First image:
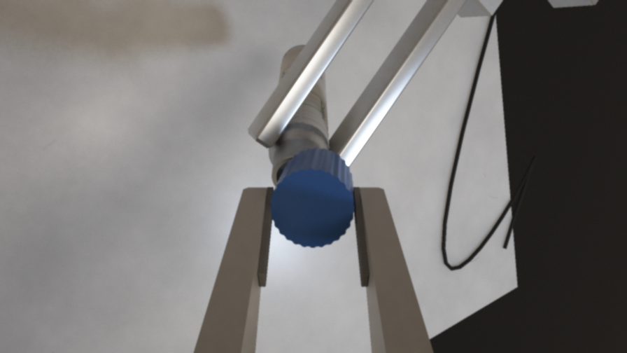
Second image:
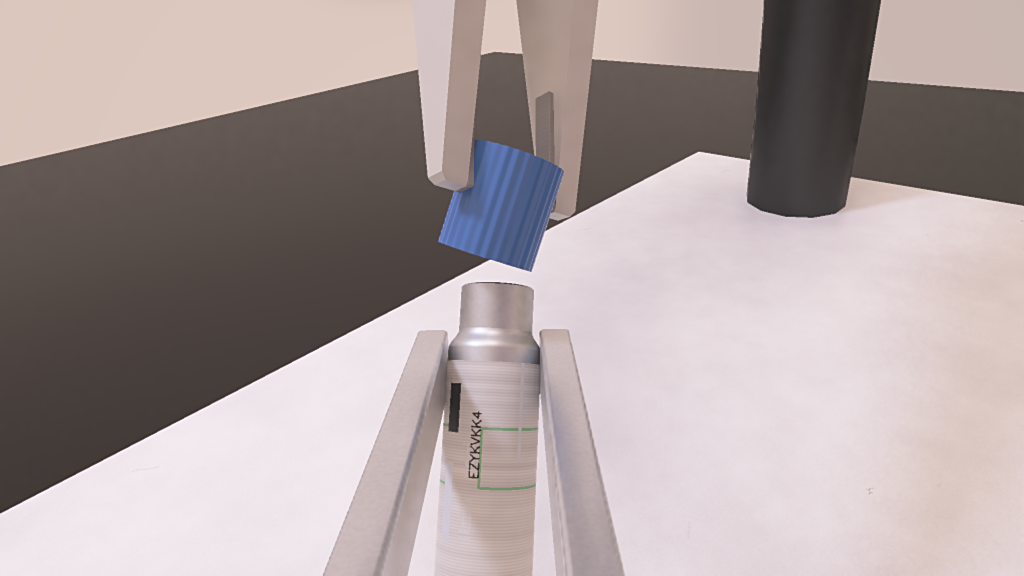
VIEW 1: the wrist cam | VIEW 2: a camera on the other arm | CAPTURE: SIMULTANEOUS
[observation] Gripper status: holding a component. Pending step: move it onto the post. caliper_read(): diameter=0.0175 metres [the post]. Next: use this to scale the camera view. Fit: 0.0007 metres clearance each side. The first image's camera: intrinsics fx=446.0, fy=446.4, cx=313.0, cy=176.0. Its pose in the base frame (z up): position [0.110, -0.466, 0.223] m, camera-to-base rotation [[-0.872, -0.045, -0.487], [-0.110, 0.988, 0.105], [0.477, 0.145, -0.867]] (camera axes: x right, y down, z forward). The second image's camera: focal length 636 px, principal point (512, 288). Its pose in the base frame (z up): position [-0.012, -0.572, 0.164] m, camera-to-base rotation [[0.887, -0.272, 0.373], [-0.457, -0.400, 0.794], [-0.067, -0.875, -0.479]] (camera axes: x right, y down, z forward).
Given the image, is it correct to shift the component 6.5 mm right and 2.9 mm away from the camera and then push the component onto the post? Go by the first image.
No. That move goes the wrong way. Swing the component's back end 4.4° right and 19.1° away from the camera, pivoting on its leading end. Move the component 6.5 mm left and 2.9 mm away from the camera. Then push it straight on.

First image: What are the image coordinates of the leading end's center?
(317, 182)

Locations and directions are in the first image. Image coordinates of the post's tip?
(297, 177)

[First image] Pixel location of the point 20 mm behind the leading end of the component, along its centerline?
(312, 204)

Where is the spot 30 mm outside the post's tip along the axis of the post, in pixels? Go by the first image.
(294, 240)

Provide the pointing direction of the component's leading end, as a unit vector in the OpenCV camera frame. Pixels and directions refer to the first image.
[0.07, -0.29, 0.95]

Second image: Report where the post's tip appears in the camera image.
(497, 287)

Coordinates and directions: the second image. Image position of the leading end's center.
(485, 256)

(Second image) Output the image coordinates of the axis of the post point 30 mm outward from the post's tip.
(504, 168)

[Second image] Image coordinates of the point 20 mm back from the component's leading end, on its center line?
(511, 174)

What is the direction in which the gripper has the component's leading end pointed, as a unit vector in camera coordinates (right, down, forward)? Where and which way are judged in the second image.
[-0.31, 0.95, 0.06]

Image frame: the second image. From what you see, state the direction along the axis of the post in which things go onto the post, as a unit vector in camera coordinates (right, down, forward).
[-0.05, 0.99, -0.15]

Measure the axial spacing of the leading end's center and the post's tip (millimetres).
6.2 mm

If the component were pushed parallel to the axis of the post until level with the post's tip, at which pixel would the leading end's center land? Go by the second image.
(483, 282)

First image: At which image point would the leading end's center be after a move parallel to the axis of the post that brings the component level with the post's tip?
(317, 171)

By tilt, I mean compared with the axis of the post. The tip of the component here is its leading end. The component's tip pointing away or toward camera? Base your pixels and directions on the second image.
away

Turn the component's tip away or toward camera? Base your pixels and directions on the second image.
toward
